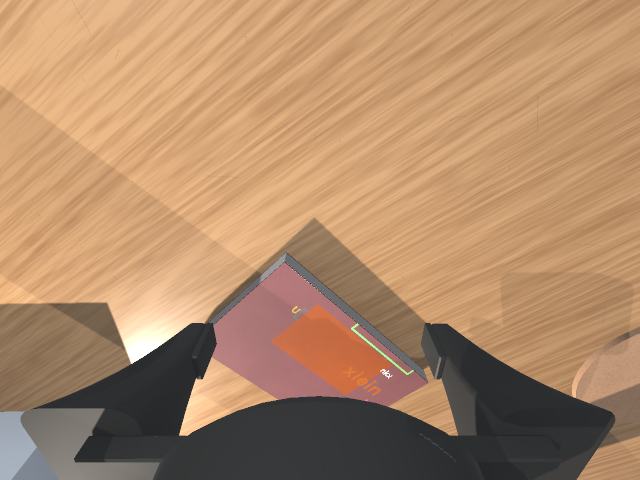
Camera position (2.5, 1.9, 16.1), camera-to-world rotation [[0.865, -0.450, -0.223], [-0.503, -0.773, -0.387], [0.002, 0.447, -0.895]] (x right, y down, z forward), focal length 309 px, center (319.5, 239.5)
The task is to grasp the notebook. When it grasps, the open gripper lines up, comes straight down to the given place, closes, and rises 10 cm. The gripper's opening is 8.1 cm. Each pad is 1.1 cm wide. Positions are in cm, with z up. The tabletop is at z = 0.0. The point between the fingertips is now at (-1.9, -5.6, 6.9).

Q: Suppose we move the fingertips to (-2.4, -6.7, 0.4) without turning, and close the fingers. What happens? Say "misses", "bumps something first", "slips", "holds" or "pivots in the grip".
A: slips

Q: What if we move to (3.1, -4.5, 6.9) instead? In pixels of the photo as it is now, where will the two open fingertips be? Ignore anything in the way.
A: (308, 255) and (545, 255)

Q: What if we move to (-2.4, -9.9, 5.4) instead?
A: (271, 373) and (436, 373)
